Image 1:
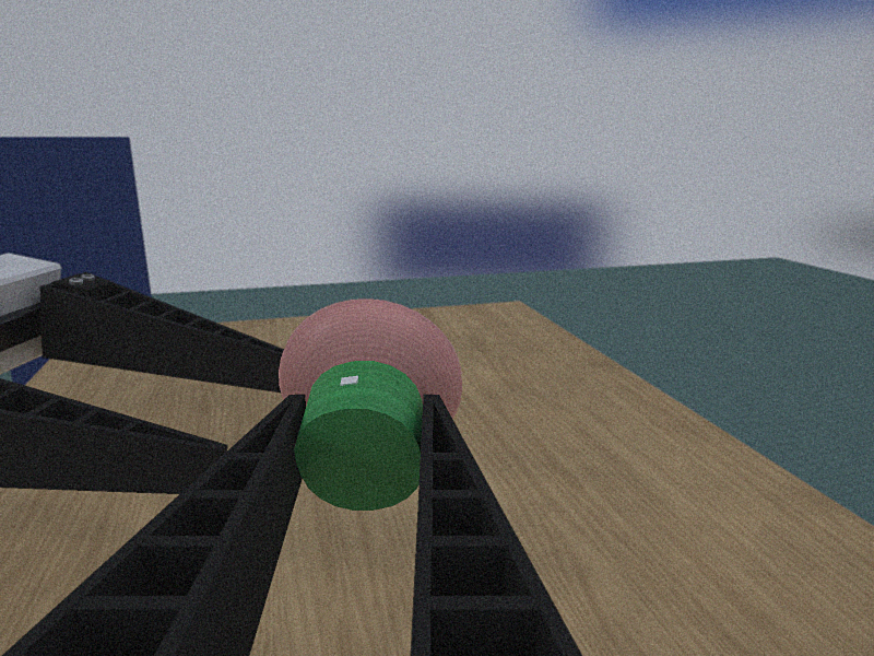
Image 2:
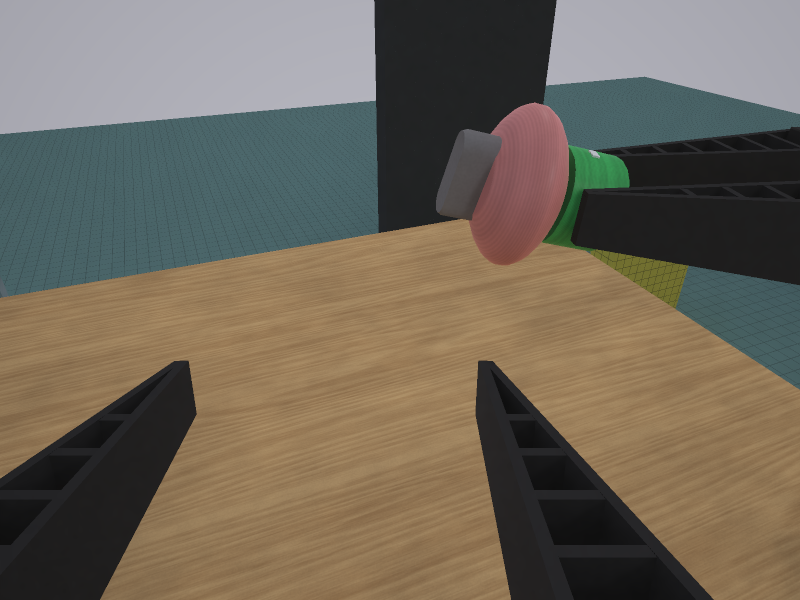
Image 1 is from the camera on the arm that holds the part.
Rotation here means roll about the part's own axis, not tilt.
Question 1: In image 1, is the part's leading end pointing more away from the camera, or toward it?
Away
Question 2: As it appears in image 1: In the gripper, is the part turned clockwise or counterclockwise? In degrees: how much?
Counterclockwise, 9 degrees
